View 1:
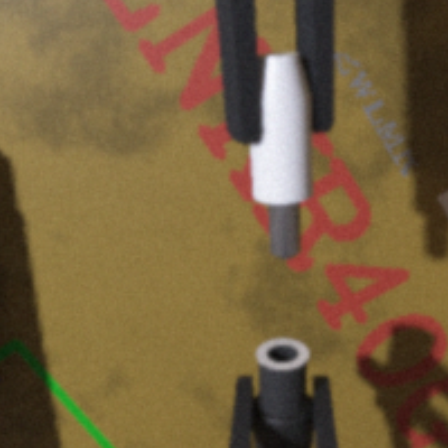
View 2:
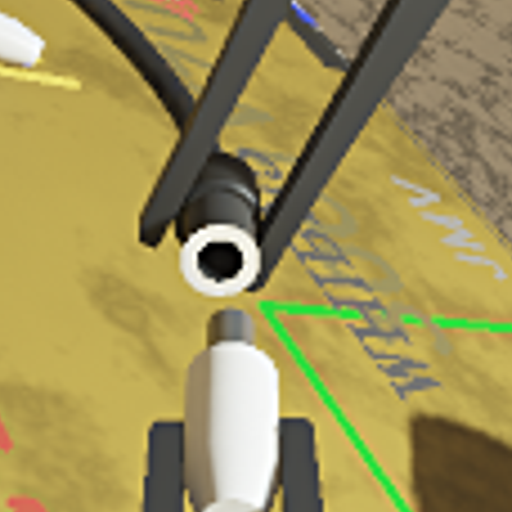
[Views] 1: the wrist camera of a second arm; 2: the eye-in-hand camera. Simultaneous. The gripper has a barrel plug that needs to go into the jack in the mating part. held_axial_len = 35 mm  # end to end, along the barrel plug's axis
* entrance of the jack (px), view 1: (282,353)
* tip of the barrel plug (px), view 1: (286,255)
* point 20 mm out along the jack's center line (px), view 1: (282,262)
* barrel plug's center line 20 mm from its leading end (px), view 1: (281,142)
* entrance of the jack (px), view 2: (220,260)
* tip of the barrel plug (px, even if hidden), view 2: (230,323)
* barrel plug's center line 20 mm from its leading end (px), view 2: (231,430)
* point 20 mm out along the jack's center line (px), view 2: (224,332)
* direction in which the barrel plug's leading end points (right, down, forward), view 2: [0.01, -0.57, 0.82]
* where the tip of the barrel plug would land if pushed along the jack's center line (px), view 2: (224,242)
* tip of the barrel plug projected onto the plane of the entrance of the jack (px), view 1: (286,361)
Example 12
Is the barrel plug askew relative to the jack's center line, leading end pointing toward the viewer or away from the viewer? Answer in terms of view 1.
toward
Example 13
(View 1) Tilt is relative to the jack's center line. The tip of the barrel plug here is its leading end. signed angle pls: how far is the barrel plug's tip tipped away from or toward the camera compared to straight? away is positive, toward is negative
-7°
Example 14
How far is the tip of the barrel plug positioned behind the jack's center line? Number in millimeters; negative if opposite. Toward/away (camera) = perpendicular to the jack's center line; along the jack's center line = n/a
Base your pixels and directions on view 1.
-3
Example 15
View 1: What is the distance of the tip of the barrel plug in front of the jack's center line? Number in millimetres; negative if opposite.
3
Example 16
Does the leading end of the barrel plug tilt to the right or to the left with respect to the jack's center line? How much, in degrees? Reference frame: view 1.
2 degrees right
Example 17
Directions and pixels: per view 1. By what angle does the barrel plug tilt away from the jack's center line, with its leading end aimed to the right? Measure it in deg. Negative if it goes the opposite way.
2
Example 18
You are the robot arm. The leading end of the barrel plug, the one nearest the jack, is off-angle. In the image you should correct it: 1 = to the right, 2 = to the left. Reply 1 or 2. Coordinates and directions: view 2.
2
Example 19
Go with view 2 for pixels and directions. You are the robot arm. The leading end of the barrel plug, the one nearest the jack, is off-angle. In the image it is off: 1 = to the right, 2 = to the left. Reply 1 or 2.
1
